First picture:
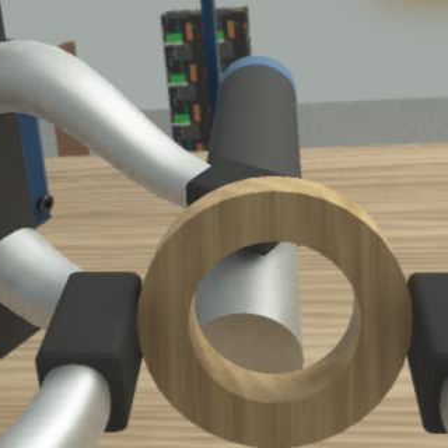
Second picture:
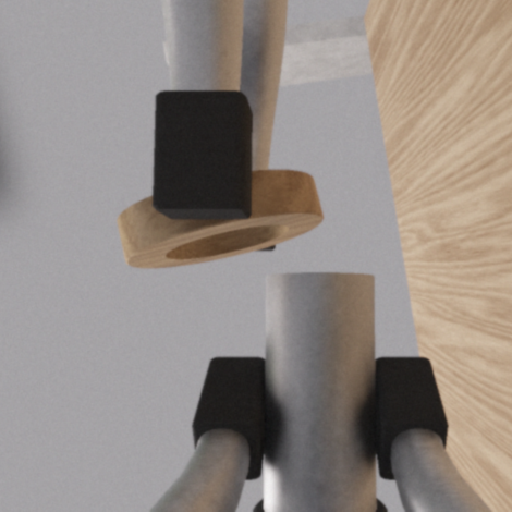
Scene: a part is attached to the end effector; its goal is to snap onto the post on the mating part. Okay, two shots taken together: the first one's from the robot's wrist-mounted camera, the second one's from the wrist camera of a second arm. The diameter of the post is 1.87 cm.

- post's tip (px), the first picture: (244, 360)
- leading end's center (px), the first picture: (273, 299)
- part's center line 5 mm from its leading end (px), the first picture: (274, 315)
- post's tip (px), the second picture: (320, 275)
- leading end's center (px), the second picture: (228, 243)
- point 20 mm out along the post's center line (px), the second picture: (320, 162)
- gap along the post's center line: 0.6 cm
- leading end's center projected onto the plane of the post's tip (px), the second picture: (227, 277)
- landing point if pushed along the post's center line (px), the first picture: (273, 273)
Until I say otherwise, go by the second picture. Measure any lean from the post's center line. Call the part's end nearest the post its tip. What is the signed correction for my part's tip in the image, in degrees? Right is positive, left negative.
-14.1°
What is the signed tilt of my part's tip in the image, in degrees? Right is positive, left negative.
14.1°
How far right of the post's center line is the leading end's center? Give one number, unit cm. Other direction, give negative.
-1.6
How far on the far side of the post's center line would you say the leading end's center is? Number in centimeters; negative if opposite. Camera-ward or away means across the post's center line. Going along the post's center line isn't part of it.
+0.6
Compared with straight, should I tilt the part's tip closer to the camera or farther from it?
Farther from the camera.
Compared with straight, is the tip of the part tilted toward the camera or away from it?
The tip is tilted 2.2° toward the camera.
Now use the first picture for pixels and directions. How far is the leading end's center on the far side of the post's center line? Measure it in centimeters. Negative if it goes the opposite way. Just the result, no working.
-1.7
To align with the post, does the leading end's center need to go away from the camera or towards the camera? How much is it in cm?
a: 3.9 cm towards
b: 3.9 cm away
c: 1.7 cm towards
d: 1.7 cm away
d
